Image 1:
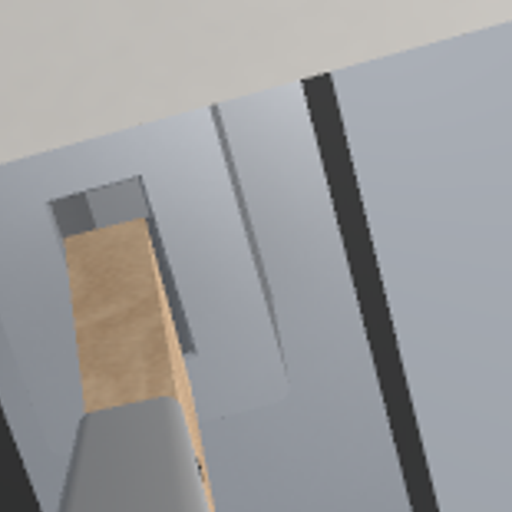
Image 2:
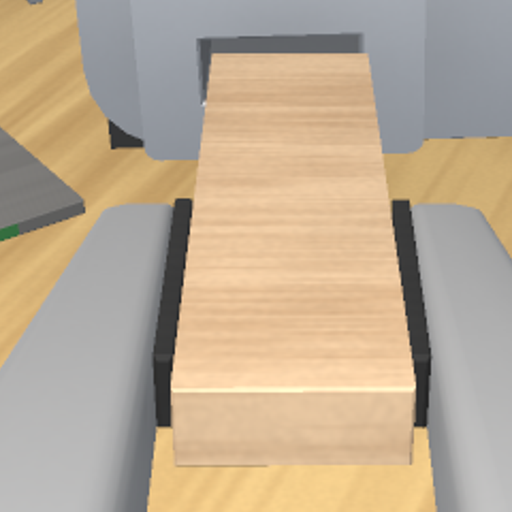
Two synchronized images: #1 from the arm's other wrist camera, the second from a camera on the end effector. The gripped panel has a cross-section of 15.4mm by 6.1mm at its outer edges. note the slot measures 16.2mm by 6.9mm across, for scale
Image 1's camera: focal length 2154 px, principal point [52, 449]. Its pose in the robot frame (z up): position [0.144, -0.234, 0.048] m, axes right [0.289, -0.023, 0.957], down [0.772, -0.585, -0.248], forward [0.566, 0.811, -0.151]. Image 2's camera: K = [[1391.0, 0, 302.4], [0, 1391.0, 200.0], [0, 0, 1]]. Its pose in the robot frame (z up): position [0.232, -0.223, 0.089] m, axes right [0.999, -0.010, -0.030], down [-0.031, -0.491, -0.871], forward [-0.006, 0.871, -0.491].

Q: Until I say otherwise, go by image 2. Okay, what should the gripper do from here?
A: Twist the gripped panel 2 degrees counterclockwise, as seen from its rear end. Move the gripped panel 1 mm left. Then slide it straight in.
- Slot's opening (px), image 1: [123, 281]
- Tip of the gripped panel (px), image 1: [128, 311]
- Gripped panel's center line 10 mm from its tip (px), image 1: [140, 384]
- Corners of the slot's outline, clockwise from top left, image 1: [49, 204], [138, 180], [193, 353], [108, 376]
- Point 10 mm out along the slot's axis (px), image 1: [129, 352]
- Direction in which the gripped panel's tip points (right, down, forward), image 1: [-0.06, -0.58, 0.81]
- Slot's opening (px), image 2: [280, 69]
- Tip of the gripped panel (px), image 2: [290, 81]
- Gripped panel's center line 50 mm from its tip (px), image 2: [292, 365]
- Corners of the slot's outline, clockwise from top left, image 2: [199, 41], [359, 36], [360, 98], [203, 102]
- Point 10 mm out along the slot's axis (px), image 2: [280, 112]
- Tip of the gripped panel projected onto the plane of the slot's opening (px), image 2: [290, 69]
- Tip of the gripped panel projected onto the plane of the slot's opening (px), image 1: [126, 290]
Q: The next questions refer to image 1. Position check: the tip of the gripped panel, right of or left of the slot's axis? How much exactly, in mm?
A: 0 mm
